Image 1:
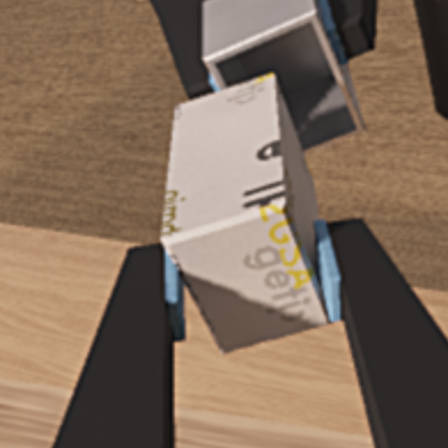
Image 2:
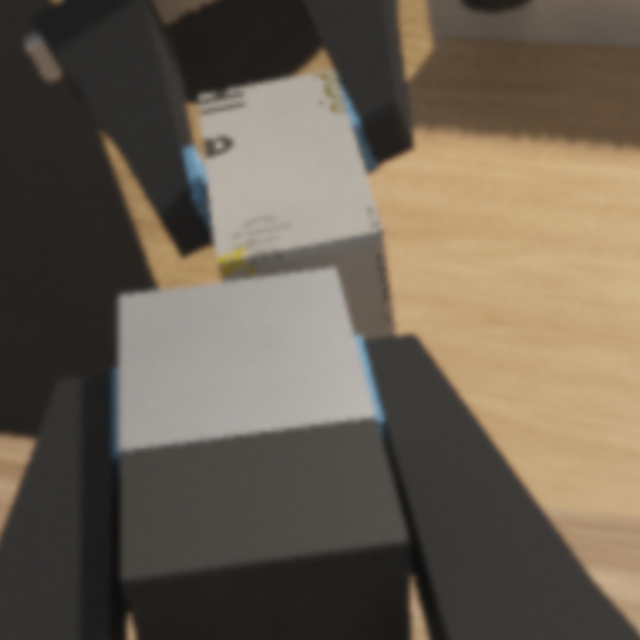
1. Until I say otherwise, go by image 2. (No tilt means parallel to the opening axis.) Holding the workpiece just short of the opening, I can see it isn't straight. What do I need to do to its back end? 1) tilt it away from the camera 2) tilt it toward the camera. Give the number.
1
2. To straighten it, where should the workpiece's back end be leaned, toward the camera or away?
It should be leaned away from the camera.
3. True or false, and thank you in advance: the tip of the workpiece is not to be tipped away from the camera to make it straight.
True
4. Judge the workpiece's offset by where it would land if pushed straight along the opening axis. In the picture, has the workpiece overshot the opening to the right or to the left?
It has overshot to the right.
